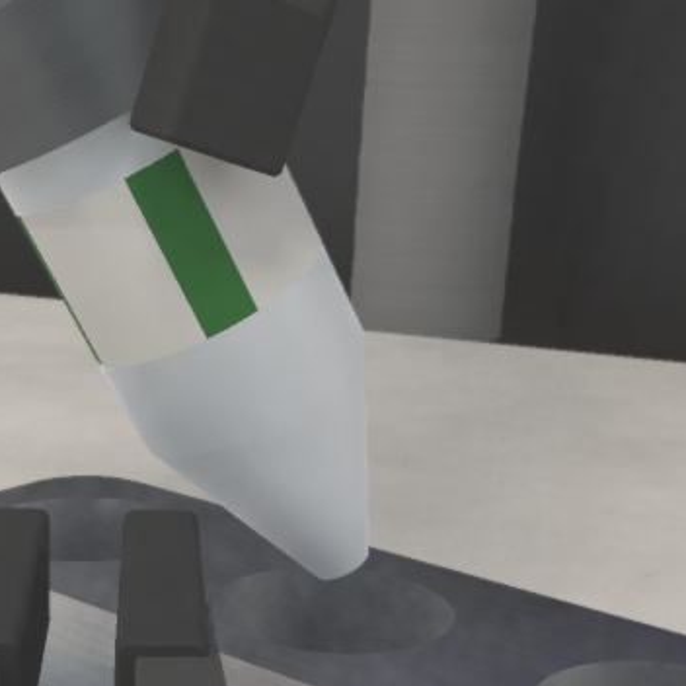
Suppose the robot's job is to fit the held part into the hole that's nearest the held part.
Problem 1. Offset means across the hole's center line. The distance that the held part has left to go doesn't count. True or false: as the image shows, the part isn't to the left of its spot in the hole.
True

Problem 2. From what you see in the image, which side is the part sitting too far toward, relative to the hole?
The right

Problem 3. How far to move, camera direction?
2 mm toward the camera.

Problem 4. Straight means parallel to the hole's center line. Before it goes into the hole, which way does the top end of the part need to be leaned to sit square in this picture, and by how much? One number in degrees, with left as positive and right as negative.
-27°

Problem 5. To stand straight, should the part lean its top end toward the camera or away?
away

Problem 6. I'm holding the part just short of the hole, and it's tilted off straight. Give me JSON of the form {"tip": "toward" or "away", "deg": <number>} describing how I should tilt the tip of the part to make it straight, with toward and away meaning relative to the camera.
{"tip": "toward", "deg": 11}
